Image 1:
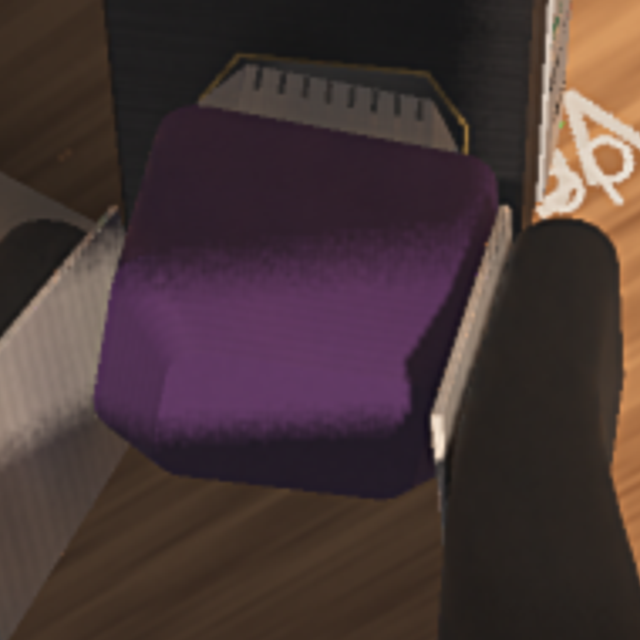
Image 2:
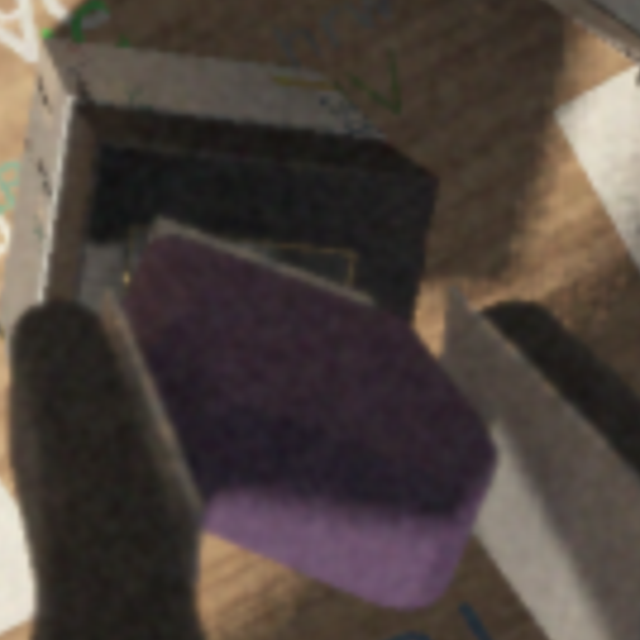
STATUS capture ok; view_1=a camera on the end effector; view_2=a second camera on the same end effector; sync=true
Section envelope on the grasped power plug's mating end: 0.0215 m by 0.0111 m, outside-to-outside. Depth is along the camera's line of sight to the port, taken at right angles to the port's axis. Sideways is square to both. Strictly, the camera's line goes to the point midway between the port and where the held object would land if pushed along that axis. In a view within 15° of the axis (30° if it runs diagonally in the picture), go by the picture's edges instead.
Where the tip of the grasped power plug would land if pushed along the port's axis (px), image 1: [334, 126]
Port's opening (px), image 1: [334, 126]
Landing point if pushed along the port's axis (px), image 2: [235, 297]
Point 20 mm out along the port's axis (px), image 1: [272, 259]
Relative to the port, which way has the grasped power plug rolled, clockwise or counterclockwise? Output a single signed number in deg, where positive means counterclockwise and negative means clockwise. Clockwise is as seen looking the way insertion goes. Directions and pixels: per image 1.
-12
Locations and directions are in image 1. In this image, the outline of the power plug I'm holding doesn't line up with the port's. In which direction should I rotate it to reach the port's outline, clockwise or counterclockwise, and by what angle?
Counterclockwise, 12°.
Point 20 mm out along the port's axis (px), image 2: [307, 395]
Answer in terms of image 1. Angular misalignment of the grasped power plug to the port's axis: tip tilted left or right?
Left
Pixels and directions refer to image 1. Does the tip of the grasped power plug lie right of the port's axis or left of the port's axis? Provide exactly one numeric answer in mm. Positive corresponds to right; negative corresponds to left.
0.0
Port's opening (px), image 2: [234, 297]
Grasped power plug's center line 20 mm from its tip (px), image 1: [312, 279]
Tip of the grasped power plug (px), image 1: [329, 137]
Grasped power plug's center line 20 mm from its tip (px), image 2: [276, 397]
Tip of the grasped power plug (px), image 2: [240, 305]
